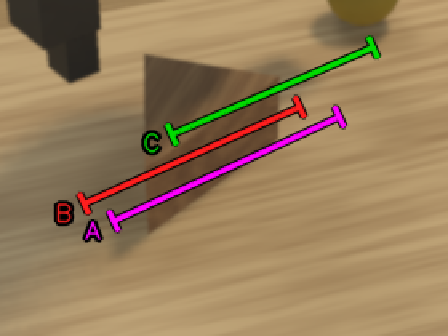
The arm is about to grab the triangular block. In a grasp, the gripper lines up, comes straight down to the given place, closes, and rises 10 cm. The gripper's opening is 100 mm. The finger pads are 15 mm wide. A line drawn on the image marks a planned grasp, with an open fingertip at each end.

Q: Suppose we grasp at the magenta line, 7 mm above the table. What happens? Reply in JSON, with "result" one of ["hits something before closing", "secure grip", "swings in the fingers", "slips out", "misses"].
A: {"result": "secure grip"}
